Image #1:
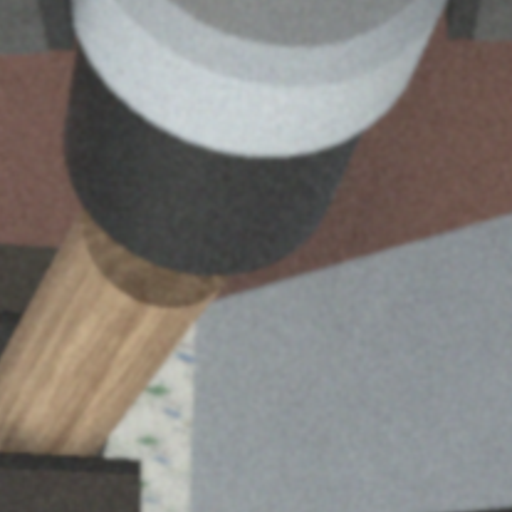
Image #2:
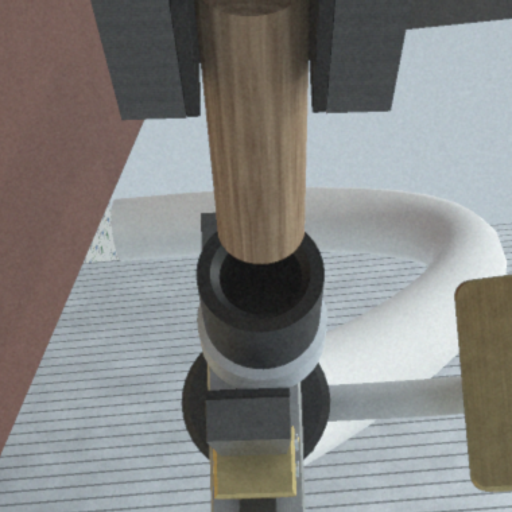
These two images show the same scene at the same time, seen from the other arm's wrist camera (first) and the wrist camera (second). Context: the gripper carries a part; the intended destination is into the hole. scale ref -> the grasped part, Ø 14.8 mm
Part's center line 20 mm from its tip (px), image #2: [258, 147]
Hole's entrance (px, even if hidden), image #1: [201, 151]
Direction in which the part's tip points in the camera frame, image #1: [0.34, -0.32, -0.88]

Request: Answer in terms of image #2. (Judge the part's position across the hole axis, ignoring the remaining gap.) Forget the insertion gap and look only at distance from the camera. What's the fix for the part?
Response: Move it toward the camera.

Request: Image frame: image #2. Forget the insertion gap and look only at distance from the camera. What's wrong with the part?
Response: Too far from the camera.
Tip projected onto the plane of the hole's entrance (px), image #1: [182, 153]
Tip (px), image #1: [160, 234]
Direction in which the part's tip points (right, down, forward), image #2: [0.02, 0.49, 0.87]
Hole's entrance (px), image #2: [260, 272]

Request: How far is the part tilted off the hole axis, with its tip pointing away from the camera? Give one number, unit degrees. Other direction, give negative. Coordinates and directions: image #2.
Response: -9

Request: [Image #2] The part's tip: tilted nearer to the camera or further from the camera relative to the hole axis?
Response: Nearer
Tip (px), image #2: [261, 228]
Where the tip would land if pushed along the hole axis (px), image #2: [262, 264]

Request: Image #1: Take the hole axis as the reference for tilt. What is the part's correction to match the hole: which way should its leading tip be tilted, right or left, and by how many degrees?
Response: Left, 9 degrees

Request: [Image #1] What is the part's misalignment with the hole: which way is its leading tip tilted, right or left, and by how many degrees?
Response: Right, 9 degrees
